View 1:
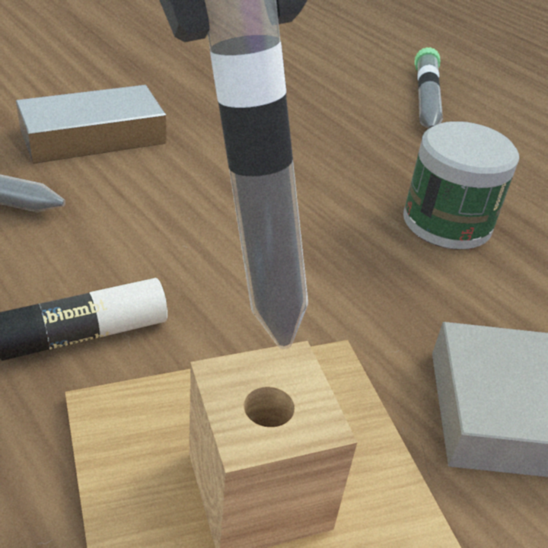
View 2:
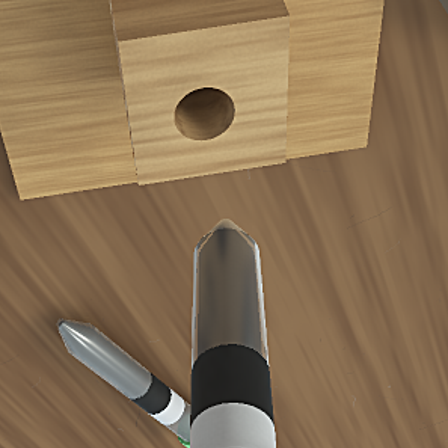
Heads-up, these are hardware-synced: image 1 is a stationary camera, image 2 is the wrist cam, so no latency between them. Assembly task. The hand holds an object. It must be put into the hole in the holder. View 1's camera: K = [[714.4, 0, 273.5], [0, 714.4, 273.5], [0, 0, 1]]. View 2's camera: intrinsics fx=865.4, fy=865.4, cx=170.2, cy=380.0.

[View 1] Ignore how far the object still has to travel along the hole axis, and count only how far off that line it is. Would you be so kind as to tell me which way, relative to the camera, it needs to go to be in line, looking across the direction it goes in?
Away from the camera
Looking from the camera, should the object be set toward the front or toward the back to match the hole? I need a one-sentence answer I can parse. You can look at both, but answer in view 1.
It should be set toward the back.
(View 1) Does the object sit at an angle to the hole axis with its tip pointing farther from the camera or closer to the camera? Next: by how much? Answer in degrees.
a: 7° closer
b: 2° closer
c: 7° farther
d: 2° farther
a
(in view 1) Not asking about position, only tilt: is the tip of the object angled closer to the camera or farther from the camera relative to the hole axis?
Closer
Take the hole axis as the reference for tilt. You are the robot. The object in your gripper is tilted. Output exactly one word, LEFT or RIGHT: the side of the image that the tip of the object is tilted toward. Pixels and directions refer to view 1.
RIGHT
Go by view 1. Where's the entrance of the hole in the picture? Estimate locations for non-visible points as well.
(269, 406)
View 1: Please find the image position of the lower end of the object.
(284, 344)
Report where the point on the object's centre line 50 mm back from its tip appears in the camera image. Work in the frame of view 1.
(260, 160)
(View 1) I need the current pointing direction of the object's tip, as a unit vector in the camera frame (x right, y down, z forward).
[0.11, 0.84, 0.53]
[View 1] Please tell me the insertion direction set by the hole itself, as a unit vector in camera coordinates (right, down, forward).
[-0.09, 0.76, 0.65]
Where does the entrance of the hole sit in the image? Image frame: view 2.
(204, 114)
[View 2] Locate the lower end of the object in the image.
(225, 225)
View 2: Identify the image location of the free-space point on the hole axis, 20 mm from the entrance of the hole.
(218, 168)
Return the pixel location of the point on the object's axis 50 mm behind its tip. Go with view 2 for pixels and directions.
(230, 375)
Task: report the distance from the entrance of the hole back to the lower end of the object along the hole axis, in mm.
31.9 mm
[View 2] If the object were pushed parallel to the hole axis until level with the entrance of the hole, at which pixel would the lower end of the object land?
(203, 136)
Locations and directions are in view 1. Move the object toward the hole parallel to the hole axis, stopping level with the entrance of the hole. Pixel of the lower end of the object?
(273, 423)
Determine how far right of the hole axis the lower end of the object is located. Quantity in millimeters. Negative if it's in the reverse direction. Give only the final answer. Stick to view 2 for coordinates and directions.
-1.6
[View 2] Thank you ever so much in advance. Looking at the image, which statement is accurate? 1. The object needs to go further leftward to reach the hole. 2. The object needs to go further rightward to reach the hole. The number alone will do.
2
